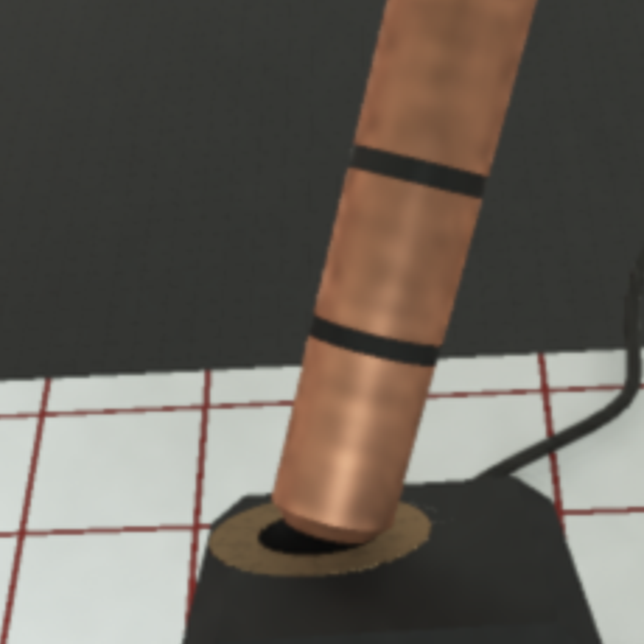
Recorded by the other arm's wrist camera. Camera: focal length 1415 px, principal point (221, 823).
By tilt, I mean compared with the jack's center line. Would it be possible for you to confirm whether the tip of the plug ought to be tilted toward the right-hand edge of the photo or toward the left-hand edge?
It ought to be tilted toward the right-hand edge.

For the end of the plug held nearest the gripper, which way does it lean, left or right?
right

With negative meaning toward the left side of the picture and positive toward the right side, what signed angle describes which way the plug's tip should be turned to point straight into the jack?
+18°

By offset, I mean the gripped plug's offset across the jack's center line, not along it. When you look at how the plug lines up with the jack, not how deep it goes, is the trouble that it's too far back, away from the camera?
No

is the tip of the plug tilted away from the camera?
no
